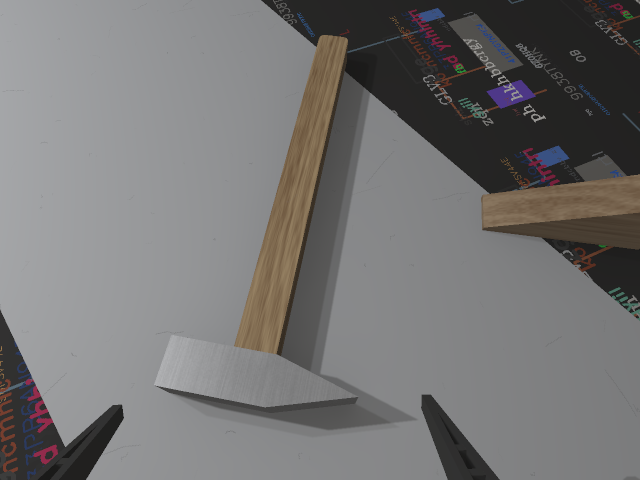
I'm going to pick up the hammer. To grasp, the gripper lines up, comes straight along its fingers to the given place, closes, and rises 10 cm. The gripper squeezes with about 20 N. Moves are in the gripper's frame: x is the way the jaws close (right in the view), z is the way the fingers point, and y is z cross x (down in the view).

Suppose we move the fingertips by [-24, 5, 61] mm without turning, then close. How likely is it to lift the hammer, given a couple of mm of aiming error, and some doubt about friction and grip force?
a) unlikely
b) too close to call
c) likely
b
